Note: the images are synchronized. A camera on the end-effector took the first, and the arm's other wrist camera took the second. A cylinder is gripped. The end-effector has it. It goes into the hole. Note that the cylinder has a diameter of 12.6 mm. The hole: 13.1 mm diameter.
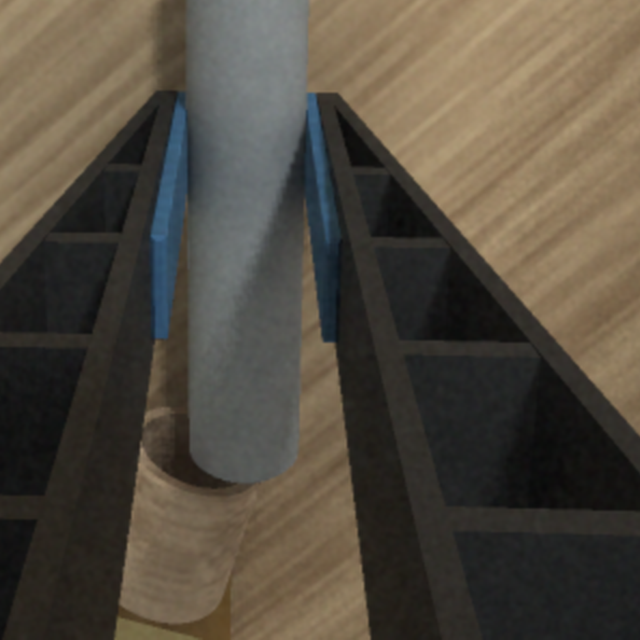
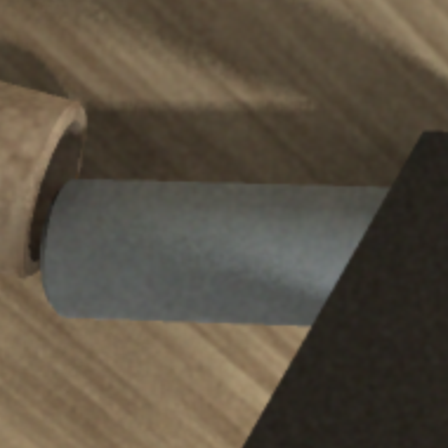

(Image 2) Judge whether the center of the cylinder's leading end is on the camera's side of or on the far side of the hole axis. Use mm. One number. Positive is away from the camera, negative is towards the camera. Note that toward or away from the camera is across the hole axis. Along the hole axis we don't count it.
2.4

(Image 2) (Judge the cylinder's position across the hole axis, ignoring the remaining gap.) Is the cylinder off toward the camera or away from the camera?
away from the camera

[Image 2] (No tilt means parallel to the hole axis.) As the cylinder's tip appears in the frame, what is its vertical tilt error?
Tip tilted down

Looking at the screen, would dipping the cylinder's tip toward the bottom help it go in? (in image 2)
No

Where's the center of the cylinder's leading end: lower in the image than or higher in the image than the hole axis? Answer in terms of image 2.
Lower

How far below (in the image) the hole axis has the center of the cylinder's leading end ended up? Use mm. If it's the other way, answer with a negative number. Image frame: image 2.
4.7

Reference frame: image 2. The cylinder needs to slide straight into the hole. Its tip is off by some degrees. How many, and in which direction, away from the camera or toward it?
9.9 degrees, away from the camera.

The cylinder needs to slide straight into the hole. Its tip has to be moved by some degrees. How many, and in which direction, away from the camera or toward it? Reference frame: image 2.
9.9 degrees, toward the camera.
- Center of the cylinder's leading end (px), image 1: (243, 451)
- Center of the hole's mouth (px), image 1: (195, 449)
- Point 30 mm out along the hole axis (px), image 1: (268, 218)
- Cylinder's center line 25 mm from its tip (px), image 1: (245, 253)
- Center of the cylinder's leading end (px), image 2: (63, 247)
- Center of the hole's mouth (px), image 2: (56, 190)
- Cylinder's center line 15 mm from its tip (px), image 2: (225, 252)
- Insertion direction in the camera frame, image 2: [-0.96, -0.26, -0.06]
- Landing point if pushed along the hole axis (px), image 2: (46, 242)
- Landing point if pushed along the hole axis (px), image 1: (239, 463)
